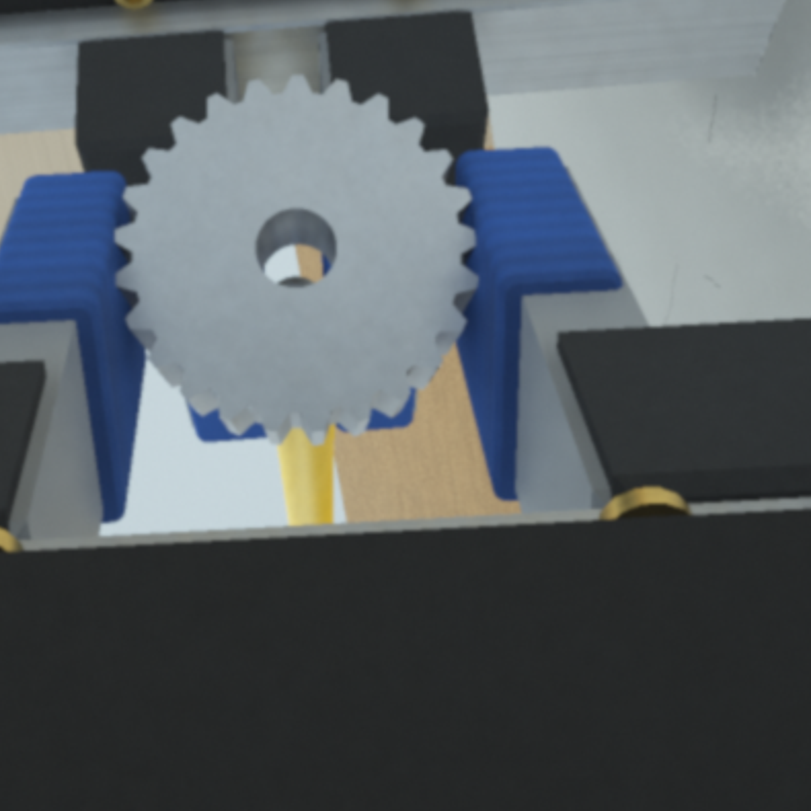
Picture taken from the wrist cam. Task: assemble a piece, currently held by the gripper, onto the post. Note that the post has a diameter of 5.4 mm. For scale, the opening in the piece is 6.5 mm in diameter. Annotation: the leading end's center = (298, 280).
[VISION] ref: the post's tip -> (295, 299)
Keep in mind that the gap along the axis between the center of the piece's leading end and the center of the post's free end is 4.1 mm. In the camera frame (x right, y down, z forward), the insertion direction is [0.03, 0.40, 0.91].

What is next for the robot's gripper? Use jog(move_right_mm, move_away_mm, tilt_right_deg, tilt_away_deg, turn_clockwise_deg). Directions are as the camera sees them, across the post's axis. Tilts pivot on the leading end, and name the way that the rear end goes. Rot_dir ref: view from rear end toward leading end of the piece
jog(-0.4, -0.2, 0, 10, 0)
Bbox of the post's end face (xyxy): [277, 282, 312, 315]
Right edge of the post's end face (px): (312, 298)
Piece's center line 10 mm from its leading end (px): (296, 255)
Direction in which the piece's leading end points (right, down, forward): [0.02, 0.25, 0.97]
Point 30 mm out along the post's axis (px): (284, 149)
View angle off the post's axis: 21 degrees
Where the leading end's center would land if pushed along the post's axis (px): (299, 296)
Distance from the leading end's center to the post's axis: 0 mm
